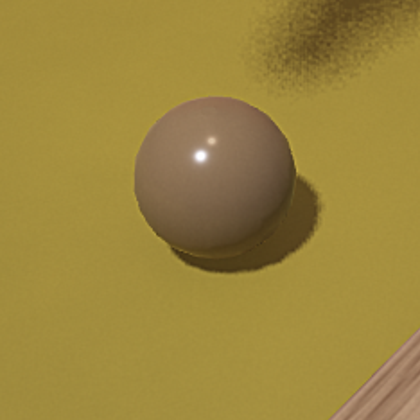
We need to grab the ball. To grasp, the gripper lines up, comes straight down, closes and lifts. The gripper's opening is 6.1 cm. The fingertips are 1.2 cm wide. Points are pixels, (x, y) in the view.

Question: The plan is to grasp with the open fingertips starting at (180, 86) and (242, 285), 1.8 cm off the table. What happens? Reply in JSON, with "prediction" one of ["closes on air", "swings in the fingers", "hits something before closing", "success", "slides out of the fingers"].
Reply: {"prediction": "success"}
